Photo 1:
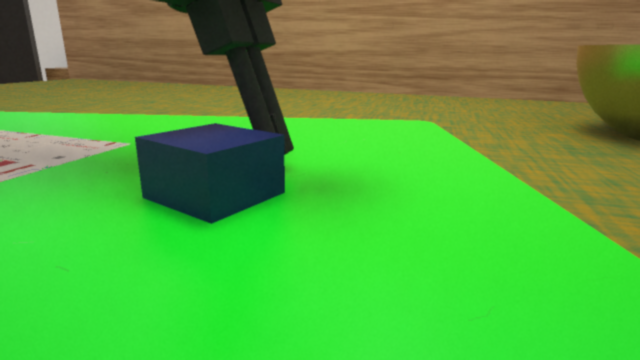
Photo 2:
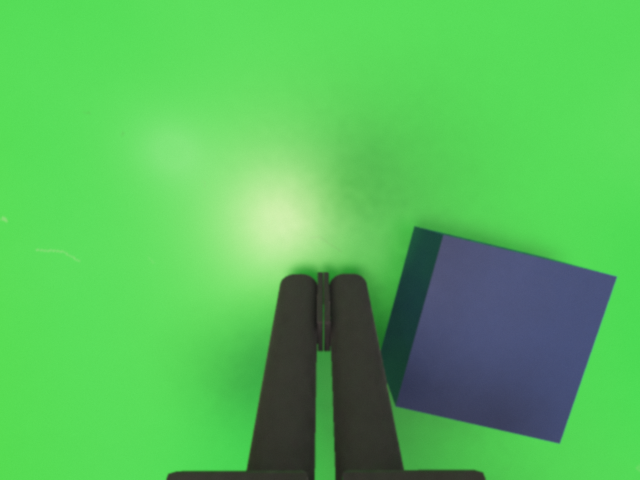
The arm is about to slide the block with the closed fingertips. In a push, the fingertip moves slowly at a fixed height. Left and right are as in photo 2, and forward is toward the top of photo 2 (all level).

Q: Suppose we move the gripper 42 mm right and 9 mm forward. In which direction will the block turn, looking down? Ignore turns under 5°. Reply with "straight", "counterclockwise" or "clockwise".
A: clockwise

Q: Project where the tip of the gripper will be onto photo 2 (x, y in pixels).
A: [440, 260]
